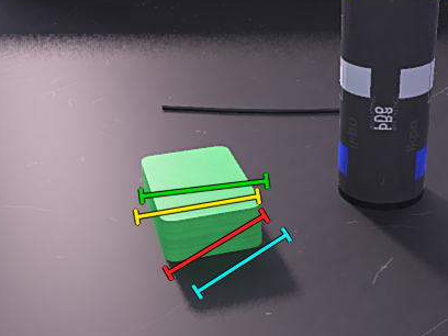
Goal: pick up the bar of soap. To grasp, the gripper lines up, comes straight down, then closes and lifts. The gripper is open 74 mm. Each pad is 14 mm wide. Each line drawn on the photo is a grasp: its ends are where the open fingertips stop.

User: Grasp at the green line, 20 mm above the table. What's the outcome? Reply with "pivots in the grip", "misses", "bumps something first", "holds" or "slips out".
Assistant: holds
